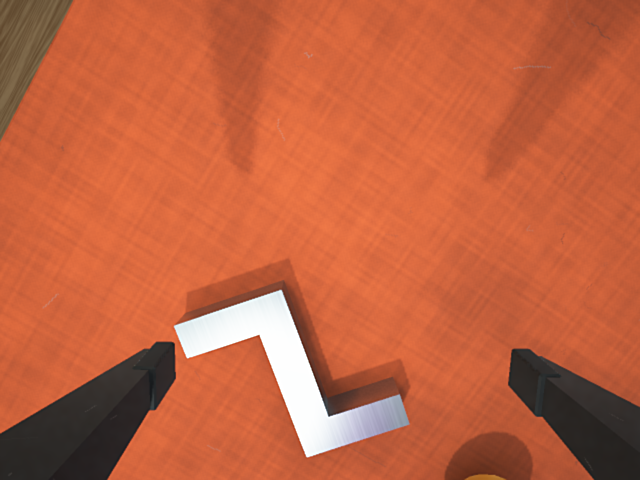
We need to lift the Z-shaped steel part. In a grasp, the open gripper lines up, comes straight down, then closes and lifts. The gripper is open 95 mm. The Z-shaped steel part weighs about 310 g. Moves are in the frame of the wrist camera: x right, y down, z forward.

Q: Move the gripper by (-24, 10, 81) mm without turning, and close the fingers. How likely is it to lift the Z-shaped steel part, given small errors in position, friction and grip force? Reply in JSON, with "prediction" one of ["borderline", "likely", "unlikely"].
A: {"prediction": "borderline"}
